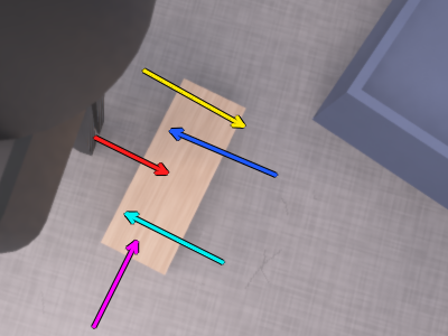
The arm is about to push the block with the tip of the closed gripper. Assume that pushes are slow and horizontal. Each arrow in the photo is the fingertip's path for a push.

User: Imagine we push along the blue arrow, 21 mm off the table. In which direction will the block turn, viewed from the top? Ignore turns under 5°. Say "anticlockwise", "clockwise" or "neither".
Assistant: anticlockwise
